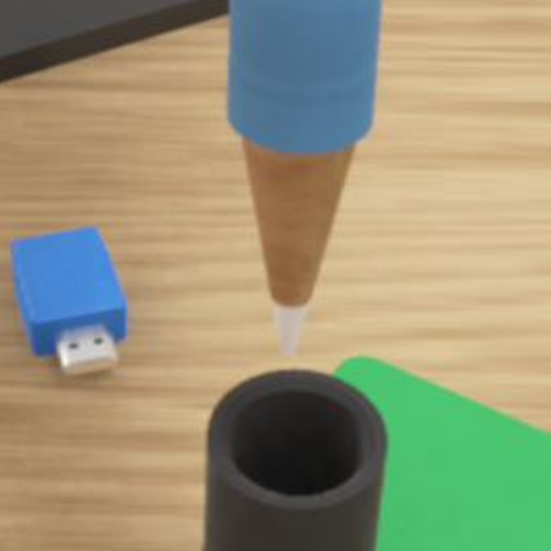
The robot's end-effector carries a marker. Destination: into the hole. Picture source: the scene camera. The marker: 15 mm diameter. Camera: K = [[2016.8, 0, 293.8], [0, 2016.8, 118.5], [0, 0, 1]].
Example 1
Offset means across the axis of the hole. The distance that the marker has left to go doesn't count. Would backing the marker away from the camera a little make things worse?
No
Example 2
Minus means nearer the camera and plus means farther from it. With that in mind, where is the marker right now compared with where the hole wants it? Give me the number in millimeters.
-2 mm
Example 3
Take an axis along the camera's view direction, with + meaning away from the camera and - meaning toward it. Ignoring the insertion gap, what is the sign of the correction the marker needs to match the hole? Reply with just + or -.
+
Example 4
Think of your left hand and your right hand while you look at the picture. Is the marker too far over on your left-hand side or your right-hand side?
It's too far over on the left-hand side.
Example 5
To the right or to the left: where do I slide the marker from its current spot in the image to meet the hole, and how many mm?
To the right, 2 mm
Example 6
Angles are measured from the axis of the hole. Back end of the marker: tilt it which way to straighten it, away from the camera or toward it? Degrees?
Toward the camera, 10°
